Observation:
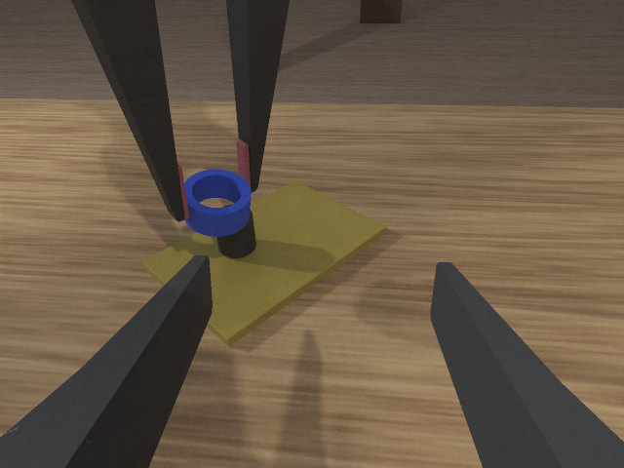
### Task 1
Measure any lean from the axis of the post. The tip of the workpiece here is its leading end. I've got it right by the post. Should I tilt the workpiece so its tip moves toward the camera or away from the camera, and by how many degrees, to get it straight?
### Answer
Tip toward the camera, 11°
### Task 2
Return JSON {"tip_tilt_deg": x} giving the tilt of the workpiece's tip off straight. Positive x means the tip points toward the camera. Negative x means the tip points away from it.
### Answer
{"tip_tilt_deg": -11}
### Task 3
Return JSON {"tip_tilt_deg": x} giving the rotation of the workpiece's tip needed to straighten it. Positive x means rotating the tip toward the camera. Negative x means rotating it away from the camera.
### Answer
{"tip_tilt_deg": 11}
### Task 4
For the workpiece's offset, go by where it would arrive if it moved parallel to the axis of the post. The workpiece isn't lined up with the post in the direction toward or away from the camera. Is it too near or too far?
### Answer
Too near
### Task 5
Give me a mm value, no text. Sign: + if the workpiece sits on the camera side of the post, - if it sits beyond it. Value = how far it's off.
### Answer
13.6
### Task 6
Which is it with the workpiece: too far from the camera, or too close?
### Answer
Too close to the camera, 13.6 mm.
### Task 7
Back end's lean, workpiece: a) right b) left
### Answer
a
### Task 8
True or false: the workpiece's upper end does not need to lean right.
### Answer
true
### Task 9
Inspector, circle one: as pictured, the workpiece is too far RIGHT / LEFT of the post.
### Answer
Left
